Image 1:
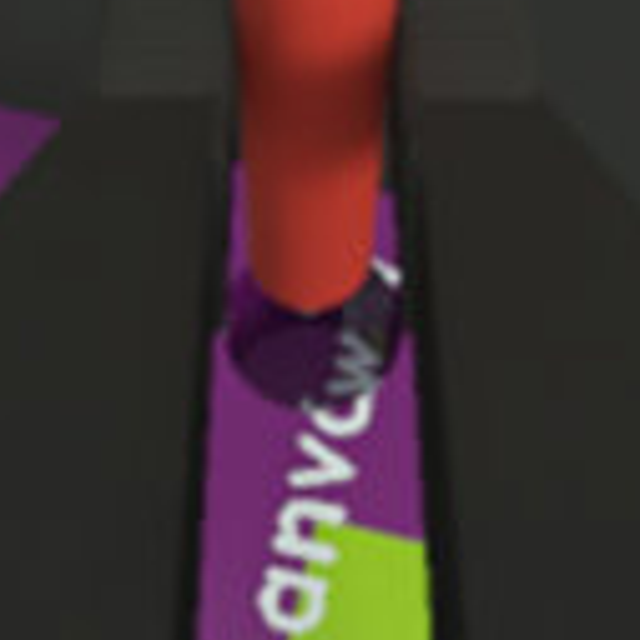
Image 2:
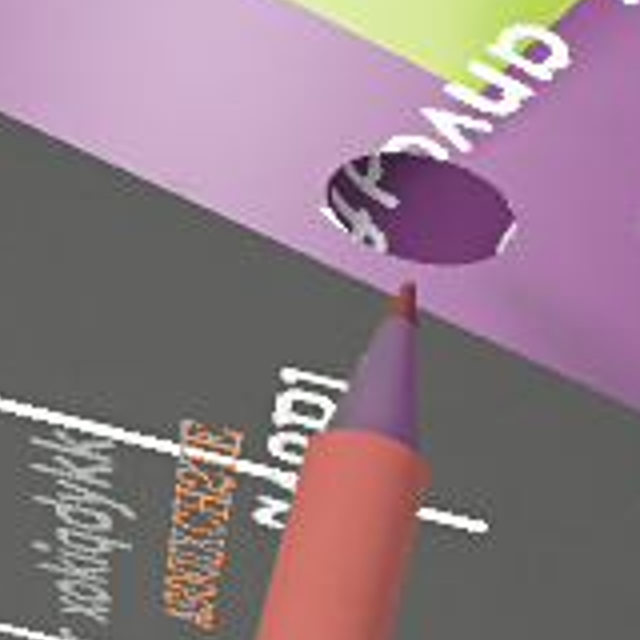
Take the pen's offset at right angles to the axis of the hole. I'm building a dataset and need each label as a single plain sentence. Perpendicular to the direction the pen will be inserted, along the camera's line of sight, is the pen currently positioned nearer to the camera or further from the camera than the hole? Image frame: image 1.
It is positioned nearer to the camera.
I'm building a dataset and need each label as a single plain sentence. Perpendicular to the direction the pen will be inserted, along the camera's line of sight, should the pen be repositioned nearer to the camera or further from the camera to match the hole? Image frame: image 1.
It should be repositioned further from the camera.
